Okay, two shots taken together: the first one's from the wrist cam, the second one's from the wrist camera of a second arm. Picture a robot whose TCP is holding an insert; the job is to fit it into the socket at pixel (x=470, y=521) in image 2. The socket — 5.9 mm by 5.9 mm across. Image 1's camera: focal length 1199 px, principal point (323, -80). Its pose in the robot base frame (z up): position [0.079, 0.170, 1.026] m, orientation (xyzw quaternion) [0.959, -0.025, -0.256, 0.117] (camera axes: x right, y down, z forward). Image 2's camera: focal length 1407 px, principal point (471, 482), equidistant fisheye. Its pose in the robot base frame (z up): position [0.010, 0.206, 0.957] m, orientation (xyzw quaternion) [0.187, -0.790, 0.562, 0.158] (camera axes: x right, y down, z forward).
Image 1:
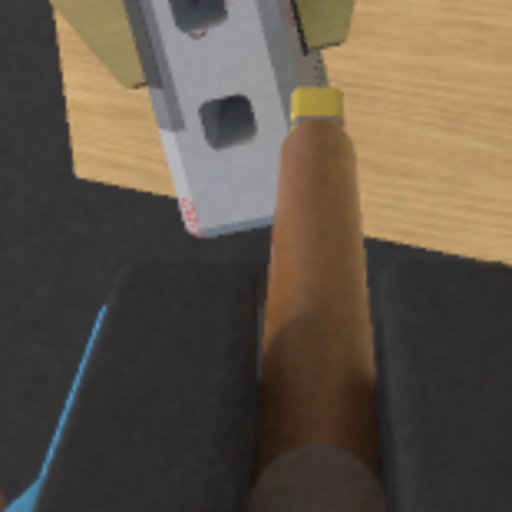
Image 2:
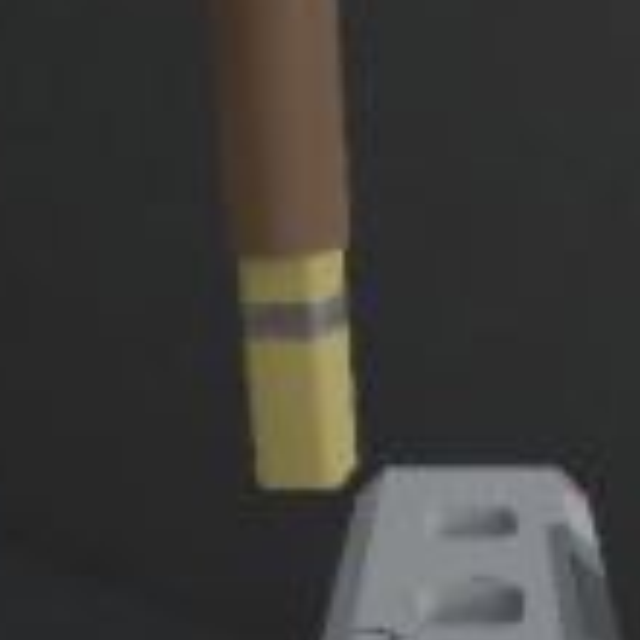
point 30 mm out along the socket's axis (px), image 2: (470, 41)
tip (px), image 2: (308, 475)
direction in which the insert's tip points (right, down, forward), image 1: [0.00, -0.17, 0.99]
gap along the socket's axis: 3 mm
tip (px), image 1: (317, 110)
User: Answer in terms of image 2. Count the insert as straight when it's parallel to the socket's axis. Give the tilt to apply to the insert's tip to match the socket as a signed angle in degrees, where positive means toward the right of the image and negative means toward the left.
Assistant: -3°
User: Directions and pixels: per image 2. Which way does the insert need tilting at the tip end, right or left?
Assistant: Left
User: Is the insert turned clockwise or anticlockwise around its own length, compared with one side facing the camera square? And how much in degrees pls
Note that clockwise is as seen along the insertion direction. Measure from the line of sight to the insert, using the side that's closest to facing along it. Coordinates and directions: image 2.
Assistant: Unclear from this view: probably between 27° clockwise and 6° anticlockwise. A closer look or another angle would help.
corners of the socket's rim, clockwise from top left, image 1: (196, 103), (248, 92), (260, 141), (209, 152)
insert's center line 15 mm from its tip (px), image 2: (289, 240)
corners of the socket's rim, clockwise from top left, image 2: (426, 506), (515, 506), (517, 537), (423, 537)
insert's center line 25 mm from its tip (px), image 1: (317, 204)
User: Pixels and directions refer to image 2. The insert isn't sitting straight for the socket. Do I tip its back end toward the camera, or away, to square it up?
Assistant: Away
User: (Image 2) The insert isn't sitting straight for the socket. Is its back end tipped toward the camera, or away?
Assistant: Toward
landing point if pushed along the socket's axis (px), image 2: (310, 523)
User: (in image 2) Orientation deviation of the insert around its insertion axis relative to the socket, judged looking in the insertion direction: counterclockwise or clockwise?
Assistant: clockwise
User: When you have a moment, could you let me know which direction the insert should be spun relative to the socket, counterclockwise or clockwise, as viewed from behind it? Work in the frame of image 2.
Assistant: Counterclockwise
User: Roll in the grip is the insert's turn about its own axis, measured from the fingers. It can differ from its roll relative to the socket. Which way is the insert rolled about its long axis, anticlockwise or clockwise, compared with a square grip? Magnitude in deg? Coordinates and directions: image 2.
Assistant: 0°
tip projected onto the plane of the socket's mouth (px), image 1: (318, 99)
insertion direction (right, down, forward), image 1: [0.03, -0.22, 0.98]
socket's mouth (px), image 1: (228, 122)
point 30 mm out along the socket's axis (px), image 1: (191, 256)
